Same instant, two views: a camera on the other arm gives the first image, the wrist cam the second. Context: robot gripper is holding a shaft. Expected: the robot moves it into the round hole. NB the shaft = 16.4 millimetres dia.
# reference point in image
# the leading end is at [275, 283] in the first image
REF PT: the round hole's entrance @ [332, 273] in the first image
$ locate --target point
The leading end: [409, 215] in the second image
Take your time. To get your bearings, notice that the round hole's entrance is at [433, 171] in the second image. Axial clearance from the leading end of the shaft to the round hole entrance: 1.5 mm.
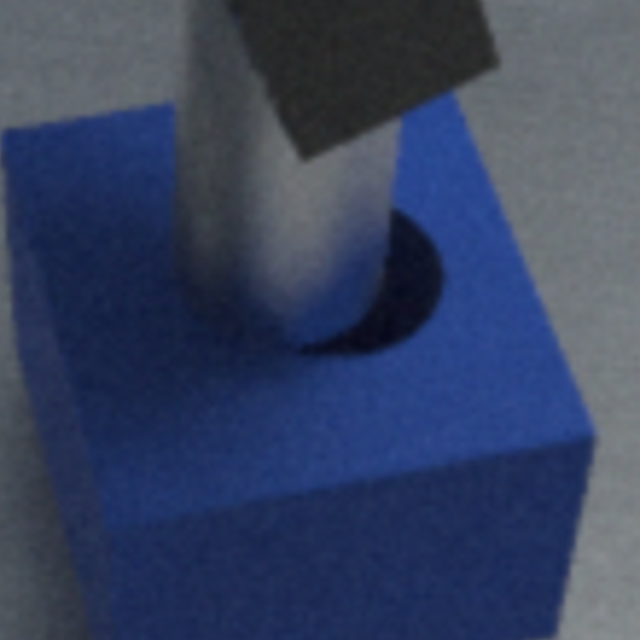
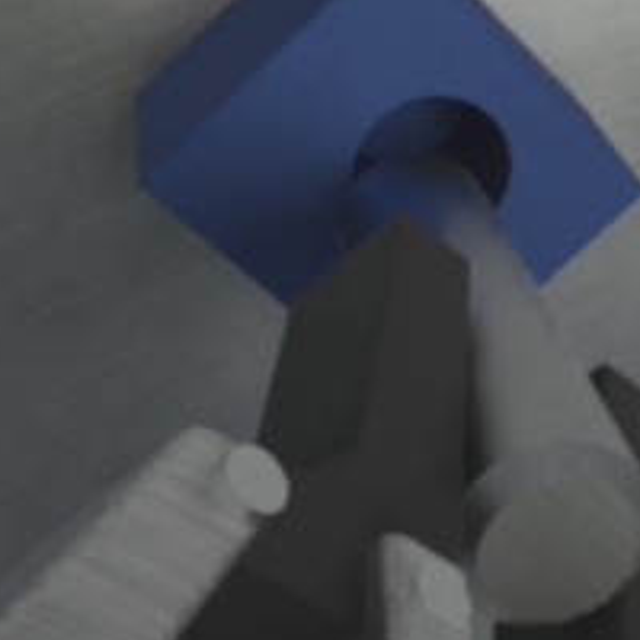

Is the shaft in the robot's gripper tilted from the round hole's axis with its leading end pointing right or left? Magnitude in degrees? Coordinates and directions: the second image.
left, 1 degree

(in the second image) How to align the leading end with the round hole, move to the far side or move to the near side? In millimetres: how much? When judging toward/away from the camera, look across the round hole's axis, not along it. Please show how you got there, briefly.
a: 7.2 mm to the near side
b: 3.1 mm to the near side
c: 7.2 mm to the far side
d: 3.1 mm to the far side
The second image: leading end at [409, 215], round hole at [433, 171]
The first image: leading end at [275, 283], round hole at [332, 273]
Let g be the gap along the axis, d the offset away from the second image's camera, and s the offset to the right in the second image
s ≈ -4.2 mm
In the second image it looks 3.3 mm out along the axis: 0.43 g + 0.9 d + 0.03 s = 3.3
In the first image it looks -1.1 mm out along the axis: 0.67 g - 0.74 d - 0.04 s = -1.1
Solving: g = 1.5 mm, d = 3.1 mm
Final answer: b

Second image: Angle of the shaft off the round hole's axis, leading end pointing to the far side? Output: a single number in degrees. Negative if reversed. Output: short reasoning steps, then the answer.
Leading end at [409, 215]
50 mm back along its center line: [522, 468]
If it were straight, that would be at [514, 478]
The difference has a component of 6.0 px to the near side
At about 10.19 px/mm, that's 6.0 / 10.19 = 0.6 mm
Its rear end leans asin(0.6 / 50) = 1° that way, so its leading end points to the far side
Final answer: 1
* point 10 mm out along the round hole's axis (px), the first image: [338, 184]
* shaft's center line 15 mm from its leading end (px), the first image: [285, 145]
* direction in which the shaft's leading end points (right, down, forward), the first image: [-0.03, 0.60, 0.80]
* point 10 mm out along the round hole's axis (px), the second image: [450, 210]
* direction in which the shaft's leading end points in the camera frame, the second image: [-0.24, -0.38, 0.89]
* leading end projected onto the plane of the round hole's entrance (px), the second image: [407, 209]
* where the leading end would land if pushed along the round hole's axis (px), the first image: [275, 296]

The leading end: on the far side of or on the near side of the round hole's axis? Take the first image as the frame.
near side

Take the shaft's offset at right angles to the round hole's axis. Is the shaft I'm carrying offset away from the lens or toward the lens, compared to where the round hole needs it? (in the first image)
It's offset toward the lens.
